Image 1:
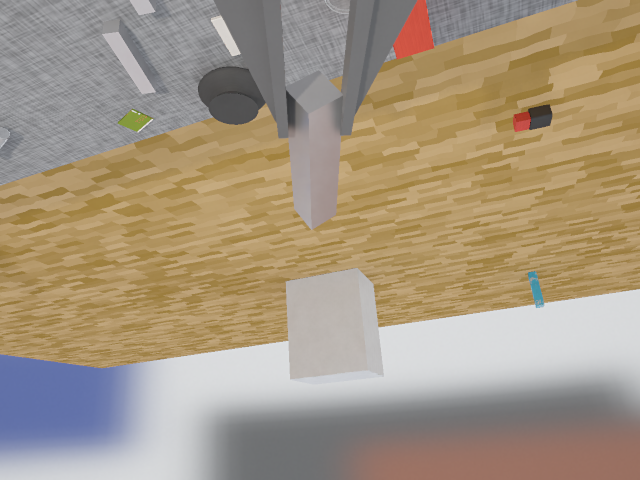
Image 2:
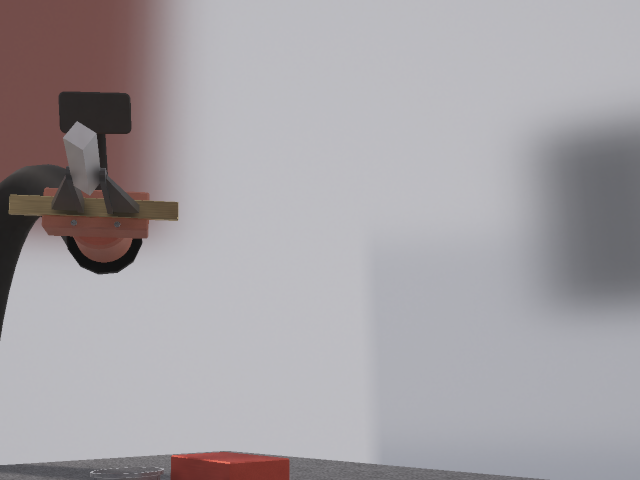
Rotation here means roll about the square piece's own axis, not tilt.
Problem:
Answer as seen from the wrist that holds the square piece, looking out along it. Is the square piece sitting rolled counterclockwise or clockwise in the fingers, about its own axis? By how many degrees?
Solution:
Counterclockwise, 32°

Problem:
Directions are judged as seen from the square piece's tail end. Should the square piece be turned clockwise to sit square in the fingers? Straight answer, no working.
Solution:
Yes
